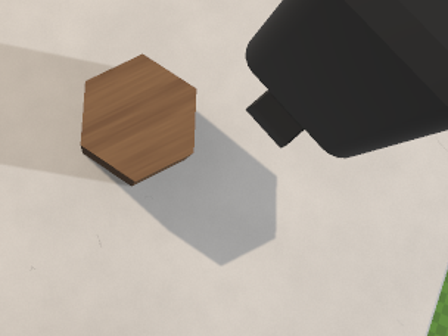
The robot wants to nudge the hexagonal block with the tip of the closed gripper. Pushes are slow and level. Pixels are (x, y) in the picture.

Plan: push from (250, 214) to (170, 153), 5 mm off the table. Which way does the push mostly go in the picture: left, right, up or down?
left

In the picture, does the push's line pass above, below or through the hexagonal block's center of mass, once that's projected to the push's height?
Through it

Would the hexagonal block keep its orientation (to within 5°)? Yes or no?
Yes
